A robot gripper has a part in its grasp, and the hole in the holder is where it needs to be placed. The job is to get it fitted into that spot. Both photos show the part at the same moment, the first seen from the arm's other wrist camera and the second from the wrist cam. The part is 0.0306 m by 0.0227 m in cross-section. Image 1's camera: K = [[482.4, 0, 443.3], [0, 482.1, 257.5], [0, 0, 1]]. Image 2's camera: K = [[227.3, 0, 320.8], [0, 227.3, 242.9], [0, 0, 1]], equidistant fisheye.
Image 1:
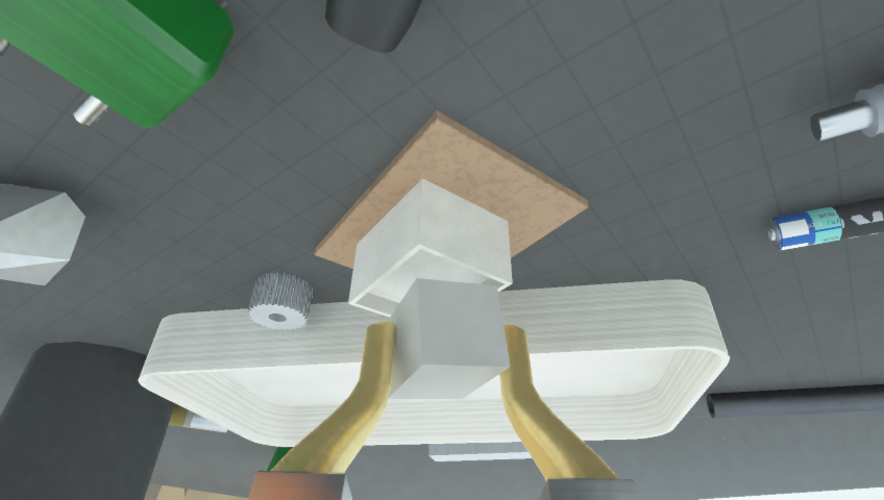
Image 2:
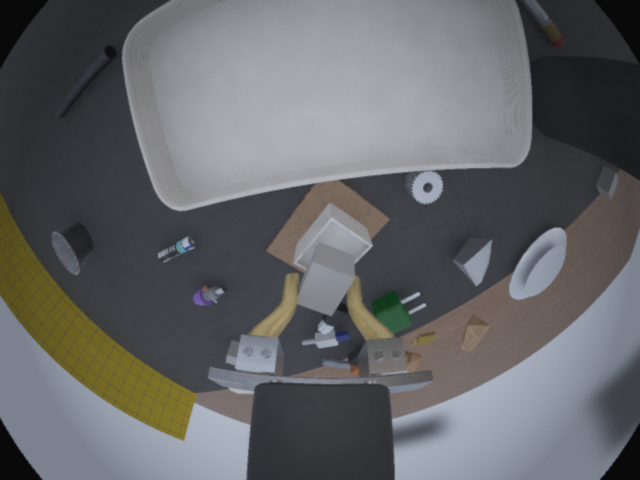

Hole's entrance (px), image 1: (427, 294)
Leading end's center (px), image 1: (437, 306)
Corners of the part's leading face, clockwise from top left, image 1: (416, 278), (497, 285), (454, 328), (385, 324)
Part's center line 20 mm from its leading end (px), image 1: (444, 375)
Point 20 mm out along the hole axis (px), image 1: (424, 356)
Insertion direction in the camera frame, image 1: [0.02, -0.83, 0.56]
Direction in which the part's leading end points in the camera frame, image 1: [-0.09, -0.87, 0.49]
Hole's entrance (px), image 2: (332, 254)
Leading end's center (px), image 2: (326, 268)
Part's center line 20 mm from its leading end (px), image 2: (323, 289)
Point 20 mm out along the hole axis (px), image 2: (333, 275)
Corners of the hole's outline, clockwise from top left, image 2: (331, 220), (369, 246), (332, 283), (296, 262)
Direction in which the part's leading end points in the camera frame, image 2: [0.11, -0.46, 0.88]
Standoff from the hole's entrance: 7.0 mm
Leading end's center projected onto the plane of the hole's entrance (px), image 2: (326, 261)
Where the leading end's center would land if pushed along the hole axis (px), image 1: (438, 285)

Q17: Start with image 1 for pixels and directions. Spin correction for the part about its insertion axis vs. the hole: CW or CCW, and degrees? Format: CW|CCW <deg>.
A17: CW 15.2

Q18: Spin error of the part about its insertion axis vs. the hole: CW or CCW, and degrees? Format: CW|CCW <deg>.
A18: CCW 15.2

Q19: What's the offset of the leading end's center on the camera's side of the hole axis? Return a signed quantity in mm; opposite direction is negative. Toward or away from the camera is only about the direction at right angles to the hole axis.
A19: 5.5

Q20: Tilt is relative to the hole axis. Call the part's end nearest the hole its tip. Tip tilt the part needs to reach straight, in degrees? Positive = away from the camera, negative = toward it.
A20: +4.2°

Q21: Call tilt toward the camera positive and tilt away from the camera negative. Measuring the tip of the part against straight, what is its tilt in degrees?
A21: +4.2°

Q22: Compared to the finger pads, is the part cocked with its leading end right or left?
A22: Left

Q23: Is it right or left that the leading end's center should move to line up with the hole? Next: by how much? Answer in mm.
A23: Left, 3.3 mm

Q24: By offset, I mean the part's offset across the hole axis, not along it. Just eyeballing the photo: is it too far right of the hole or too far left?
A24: It's too far right.

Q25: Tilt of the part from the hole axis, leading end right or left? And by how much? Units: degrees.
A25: Left, 6.2 deg

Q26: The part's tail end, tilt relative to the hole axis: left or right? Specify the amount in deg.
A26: Right, 6.2 deg

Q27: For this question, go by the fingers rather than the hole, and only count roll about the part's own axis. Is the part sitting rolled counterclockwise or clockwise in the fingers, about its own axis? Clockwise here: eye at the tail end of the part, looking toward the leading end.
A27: Clockwise

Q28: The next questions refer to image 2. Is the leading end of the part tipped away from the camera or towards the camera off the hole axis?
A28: Away
